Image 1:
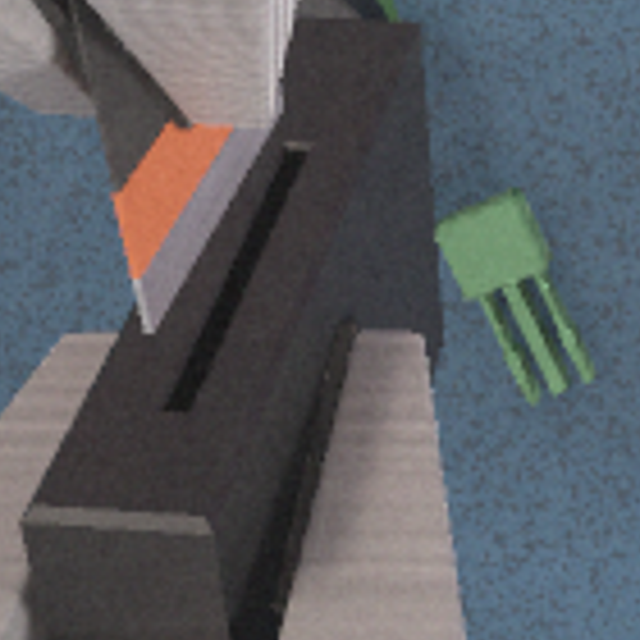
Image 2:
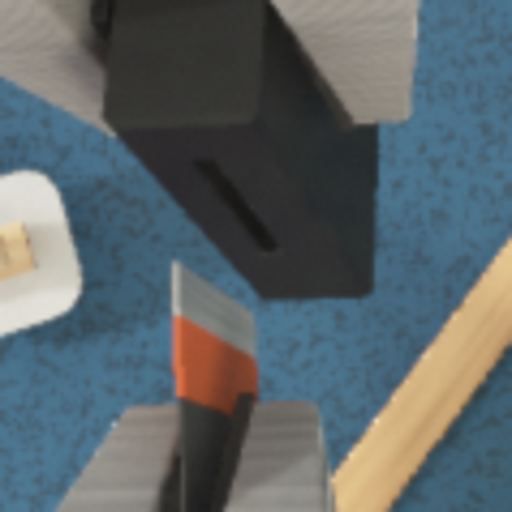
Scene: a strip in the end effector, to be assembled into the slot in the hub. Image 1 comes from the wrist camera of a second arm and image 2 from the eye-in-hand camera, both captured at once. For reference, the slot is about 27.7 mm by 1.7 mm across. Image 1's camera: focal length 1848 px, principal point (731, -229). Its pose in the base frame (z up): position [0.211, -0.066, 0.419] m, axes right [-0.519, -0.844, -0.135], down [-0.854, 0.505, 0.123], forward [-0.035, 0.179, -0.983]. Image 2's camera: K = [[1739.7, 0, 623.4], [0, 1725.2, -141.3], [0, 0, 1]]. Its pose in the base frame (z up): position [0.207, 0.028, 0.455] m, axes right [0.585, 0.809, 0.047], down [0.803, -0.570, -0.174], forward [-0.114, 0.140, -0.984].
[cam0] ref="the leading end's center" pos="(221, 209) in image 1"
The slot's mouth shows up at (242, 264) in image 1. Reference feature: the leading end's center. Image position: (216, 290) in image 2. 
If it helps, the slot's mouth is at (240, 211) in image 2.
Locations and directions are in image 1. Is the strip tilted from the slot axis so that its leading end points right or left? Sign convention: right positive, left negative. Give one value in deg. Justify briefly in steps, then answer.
Leading end at (221, 209)
10 mm back along its center line: (194, 79)
If it were straight, that would be at (204, 87)
The difference has a component of 9.5 px left
At about 15.99 px/mm, that's 9.5 / 15.99 = 0.6 mm
Its tail end leans asin(0.6 / 10) = 3° that way, so its leading end points right
So: 3
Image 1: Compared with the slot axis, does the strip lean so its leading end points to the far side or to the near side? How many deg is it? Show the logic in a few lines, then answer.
If it were straight, the strip would be seen about 52° from end-on
It's seen about 59° from end-on
Its tail end leans 59 - 52 = 7° to the far side, so its leading end points to the near side
So: Near side, 7 deg
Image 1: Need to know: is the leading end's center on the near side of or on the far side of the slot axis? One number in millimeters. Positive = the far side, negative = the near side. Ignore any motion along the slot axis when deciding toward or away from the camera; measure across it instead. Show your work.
Image 1: leading end at (221, 209), slot at (242, 264)
Image 2: leading end at (216, 290), slot at (240, 211)
Let g be the gap along the axis, d the offset away from image 1's camera, and s the offset to the right in image 1
s ≈ -0.9 mm
In image 1 it looks 3.8 mm out along the axis: 0.77 g + 0.63 d = 3.8
In image 2 it looks -1.5 mm across the axis (right is positive): 0.6 d - 0.8 s = -1.5
Solving: g = 8.0 mm, d = -3.7 mm
So: -3.7
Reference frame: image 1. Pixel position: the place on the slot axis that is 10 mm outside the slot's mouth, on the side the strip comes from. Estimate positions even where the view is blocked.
(227, 150)
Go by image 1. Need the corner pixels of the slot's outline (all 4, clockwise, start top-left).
(287, 144), (308, 145), (188, 409), (162, 407)
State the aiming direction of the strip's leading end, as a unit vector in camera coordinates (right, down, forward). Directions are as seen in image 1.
[0.09, 0.93, 0.34]
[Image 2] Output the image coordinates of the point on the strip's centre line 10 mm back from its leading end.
(221, 413)
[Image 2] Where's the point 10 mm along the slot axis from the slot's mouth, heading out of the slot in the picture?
(231, 325)
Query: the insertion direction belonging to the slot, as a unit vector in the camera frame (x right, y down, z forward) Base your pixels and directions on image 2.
[-0.03, -0.88, 0.47]
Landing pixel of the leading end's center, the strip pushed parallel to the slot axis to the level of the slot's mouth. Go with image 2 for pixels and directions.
(223, 199)
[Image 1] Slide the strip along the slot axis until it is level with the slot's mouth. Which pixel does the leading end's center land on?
(234, 300)
